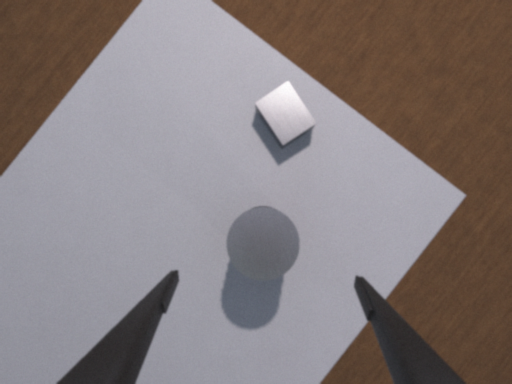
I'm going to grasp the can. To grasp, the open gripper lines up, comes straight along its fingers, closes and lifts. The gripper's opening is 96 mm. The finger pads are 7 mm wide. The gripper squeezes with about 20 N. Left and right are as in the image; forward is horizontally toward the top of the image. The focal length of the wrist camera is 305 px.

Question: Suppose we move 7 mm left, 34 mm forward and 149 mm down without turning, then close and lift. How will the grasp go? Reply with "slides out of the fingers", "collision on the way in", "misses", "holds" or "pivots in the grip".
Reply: slides out of the fingers

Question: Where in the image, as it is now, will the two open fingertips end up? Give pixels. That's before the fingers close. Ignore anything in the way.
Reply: (212, 208) and (304, 210)

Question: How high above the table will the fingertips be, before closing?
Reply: 102 mm
